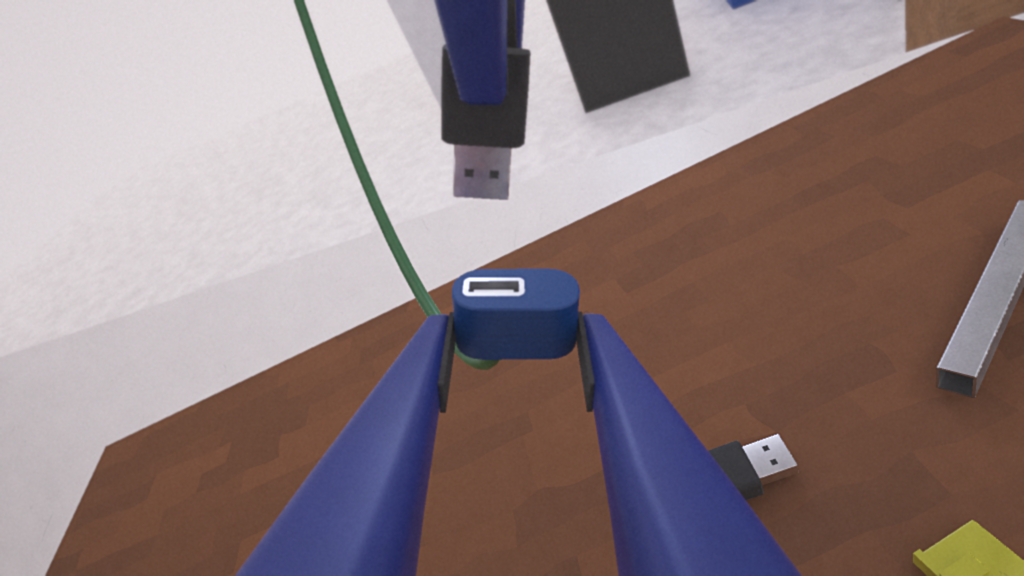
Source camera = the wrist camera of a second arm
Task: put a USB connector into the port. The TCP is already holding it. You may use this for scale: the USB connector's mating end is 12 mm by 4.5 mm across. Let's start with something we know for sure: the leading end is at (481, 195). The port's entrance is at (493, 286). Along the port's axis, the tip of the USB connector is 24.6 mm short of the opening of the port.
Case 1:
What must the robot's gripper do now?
Tilt the USB connector's tail end 4.4 degrees left and 6.5 degrees closer to the camera, pivoting on its leading end. Move the USB connector 2.1 mm right and 0.5 mm closer to the camera. Then slide it straight in.

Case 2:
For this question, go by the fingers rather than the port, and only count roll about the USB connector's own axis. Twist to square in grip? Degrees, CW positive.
+9.4°

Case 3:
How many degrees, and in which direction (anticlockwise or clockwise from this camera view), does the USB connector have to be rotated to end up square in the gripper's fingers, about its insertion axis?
9.4°, clockwise
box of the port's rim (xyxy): [467, 280, 519, 292]
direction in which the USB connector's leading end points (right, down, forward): [-0.06, 0.86, 0.50]
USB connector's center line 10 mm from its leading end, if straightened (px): (479, 152)
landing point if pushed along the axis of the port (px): (485, 285)
